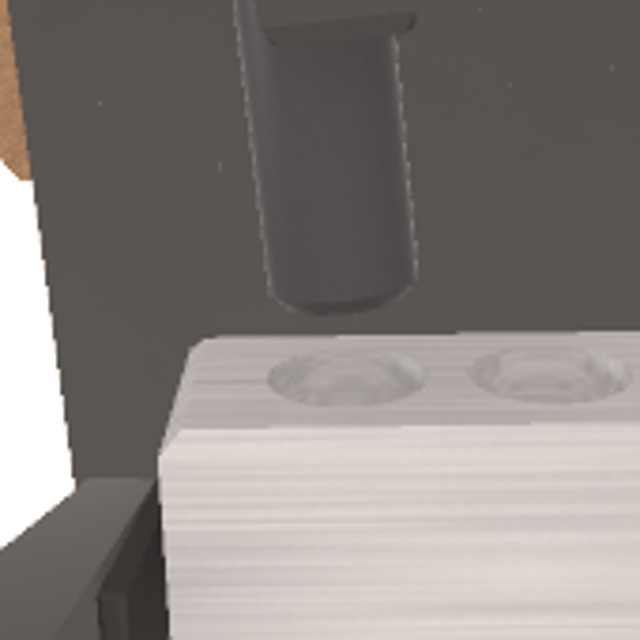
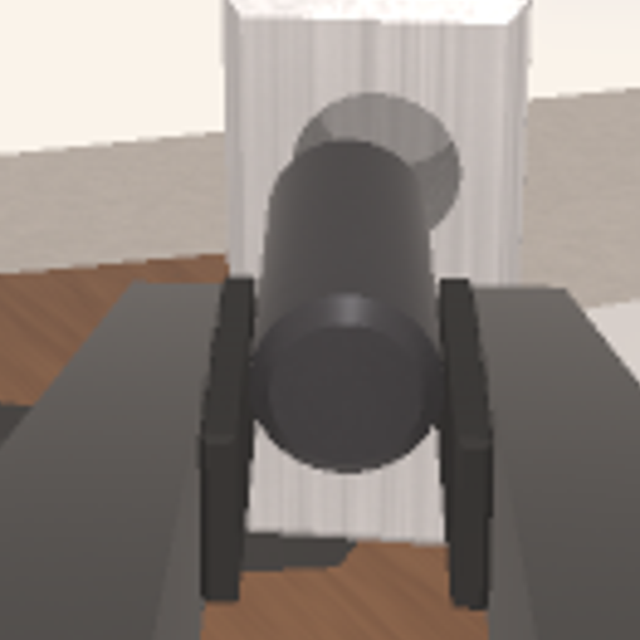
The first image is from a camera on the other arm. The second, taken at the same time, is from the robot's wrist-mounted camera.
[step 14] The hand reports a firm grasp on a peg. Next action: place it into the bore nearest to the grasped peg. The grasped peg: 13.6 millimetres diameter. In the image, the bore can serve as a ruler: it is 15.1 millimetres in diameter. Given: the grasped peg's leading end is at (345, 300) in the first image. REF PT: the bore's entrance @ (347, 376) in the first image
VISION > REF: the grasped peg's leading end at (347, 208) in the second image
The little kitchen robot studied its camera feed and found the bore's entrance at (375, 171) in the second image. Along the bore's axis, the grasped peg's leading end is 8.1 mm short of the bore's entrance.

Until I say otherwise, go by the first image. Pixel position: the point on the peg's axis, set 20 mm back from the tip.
(320, 77)
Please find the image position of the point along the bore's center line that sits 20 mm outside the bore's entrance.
(343, 166)
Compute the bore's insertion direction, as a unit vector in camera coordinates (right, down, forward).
[0.02, 0.93, 0.37]
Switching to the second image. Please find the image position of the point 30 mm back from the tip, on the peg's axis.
(346, 355)
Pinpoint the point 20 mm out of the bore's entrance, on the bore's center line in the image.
(354, 273)
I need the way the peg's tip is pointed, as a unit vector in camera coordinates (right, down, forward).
[0.08, -0.32, 0.94]
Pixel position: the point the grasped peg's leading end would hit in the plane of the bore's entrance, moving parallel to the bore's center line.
(356, 170)
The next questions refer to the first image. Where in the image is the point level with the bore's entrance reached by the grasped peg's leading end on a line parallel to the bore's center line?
(347, 383)
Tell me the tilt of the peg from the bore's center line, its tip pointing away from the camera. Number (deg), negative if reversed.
-6
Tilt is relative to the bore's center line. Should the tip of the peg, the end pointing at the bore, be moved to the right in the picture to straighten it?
No
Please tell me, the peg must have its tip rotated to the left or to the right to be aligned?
To the left.
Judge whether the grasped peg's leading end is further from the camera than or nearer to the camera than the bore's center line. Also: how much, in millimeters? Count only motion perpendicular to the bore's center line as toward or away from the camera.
nearer, 2 mm
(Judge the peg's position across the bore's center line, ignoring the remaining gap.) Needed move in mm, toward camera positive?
-2 mm
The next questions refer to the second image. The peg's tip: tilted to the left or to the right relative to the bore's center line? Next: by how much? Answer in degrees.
left, 4°
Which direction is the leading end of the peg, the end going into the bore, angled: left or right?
left
